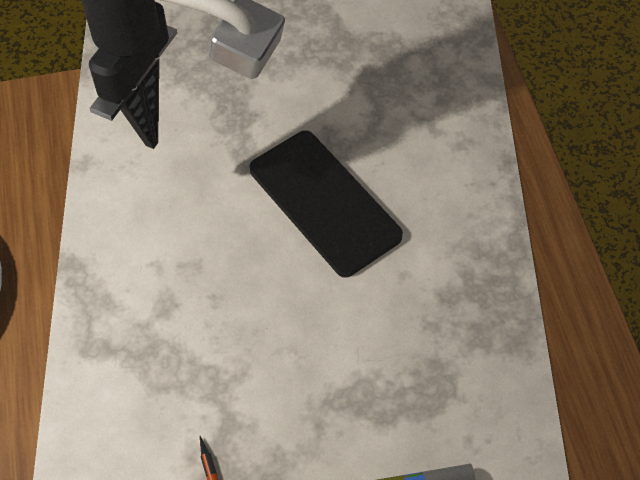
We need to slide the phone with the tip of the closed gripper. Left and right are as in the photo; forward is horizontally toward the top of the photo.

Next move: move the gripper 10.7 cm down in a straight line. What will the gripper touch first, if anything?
The table
